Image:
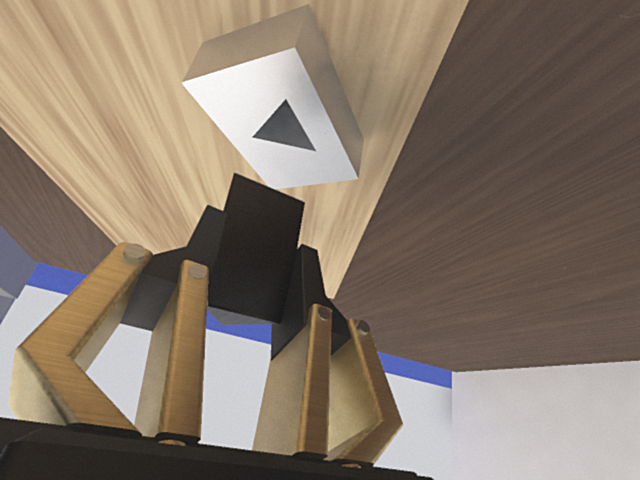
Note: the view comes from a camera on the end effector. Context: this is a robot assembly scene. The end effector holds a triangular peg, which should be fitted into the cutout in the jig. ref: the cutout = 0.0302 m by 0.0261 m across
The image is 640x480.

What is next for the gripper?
Swing the triangular peg's back end 2.8 degrees left, pivoting on its tip. Twist it 36.1 degrees clockwise, as seen from its back end. Move the triangular peg 1.0 mm right and 3.7 mm toward the camera. Then guide it straight in.
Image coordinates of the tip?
[263, 196]
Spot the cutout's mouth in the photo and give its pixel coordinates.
[284, 130]
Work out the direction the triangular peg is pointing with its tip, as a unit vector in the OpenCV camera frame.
[0.11, -0.89, 0.44]
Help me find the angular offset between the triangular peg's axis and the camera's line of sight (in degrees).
58.1 degrees
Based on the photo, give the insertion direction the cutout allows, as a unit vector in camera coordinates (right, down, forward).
[0.16, -0.88, 0.45]
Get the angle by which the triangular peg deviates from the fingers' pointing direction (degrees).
24.1 degrees
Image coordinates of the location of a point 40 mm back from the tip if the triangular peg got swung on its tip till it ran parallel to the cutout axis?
[235, 290]
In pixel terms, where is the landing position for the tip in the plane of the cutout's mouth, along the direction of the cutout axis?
[280, 135]
